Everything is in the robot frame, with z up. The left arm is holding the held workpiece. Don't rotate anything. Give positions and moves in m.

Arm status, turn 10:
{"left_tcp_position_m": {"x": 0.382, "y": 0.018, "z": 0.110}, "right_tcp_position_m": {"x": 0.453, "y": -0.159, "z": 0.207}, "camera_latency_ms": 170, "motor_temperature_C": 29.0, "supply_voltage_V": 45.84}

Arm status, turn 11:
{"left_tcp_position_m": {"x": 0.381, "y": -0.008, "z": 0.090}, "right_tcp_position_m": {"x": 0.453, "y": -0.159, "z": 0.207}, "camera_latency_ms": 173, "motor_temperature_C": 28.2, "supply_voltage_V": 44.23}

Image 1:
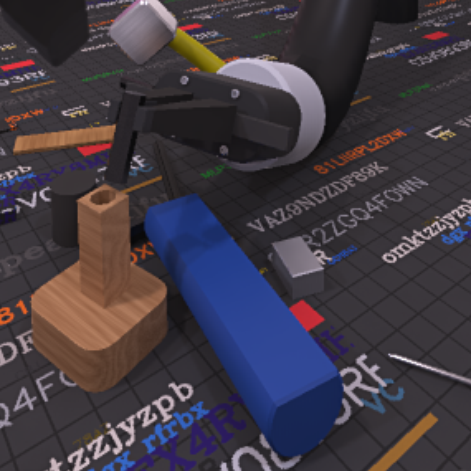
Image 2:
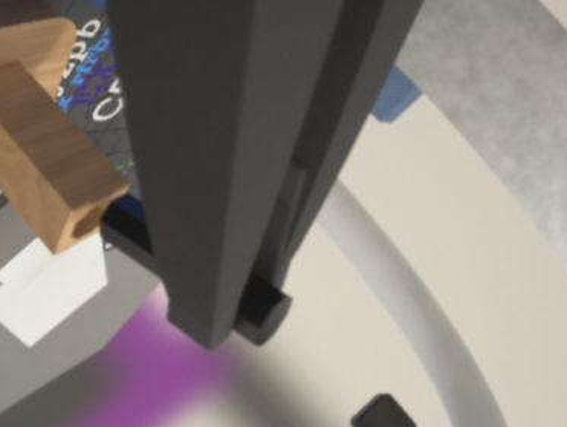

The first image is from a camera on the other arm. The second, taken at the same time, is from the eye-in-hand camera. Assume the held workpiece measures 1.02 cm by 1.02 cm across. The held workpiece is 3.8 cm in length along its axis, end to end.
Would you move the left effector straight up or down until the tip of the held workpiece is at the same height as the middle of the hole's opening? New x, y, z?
{"x": 0.381, "y": -0.008, "z": 0.085}
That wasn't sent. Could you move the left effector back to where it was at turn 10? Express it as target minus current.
{"x": 0.001, "y": 0.026, "z": 0.020}
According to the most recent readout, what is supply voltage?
44.23 V
